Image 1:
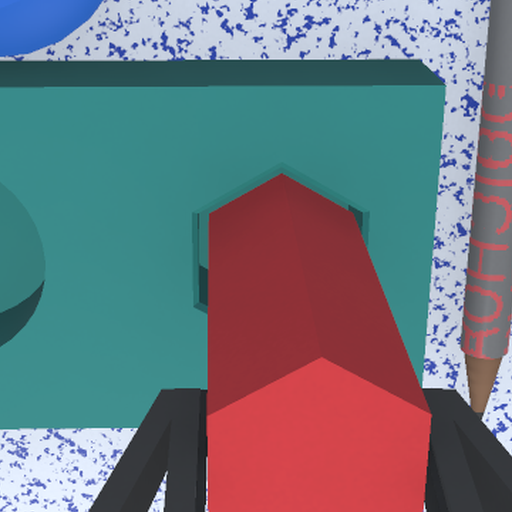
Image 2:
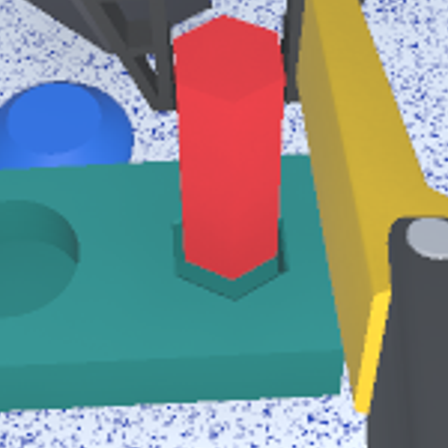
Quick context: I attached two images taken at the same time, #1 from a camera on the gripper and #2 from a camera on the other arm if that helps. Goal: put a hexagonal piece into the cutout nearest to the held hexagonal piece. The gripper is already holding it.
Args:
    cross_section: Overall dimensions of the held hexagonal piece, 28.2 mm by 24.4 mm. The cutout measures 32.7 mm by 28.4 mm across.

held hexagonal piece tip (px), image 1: [280, 252]
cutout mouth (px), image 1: [280, 259]
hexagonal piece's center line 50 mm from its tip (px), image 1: [303, 388]
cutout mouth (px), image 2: [229, 245]
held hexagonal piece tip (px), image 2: [228, 235]
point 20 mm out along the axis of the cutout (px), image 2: [229, 200]
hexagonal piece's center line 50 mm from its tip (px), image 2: [228, 114]
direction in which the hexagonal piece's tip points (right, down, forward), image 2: [0.06, 0.69, 0.72]
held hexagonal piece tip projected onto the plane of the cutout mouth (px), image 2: [228, 239]
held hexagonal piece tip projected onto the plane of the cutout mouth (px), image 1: [279, 249]

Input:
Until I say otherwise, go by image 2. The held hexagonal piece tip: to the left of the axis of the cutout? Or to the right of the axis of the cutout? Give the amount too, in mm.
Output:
left, 0.3 mm

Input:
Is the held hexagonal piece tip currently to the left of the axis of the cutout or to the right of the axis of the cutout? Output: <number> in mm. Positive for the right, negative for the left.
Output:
-0.3

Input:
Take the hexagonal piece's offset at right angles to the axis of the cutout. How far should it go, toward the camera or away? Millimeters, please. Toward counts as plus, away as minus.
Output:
+1.9 mm

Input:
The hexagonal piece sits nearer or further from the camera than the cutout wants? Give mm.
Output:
Further, 1.9 mm.

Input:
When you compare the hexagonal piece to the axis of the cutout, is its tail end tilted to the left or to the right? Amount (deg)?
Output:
0°

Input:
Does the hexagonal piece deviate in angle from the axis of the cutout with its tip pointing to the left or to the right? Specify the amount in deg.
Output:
0°
